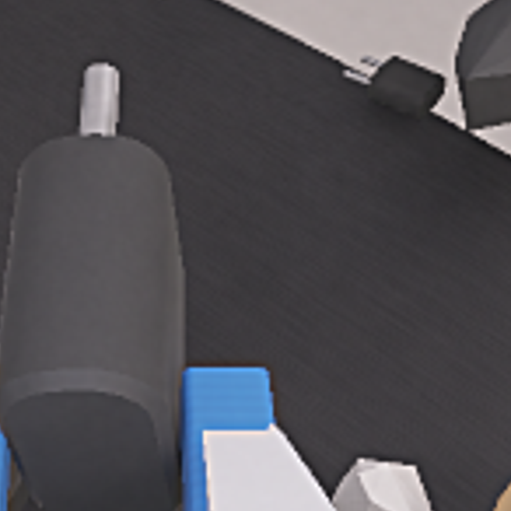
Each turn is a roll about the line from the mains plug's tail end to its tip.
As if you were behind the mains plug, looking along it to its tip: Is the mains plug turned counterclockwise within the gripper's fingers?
yes
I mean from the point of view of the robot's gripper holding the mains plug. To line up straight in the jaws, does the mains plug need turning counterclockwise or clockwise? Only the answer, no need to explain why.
clockwise
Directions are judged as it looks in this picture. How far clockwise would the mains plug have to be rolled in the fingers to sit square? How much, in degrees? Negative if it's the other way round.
9
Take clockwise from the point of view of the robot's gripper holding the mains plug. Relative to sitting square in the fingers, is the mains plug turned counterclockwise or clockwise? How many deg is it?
counterclockwise, 9 degrees
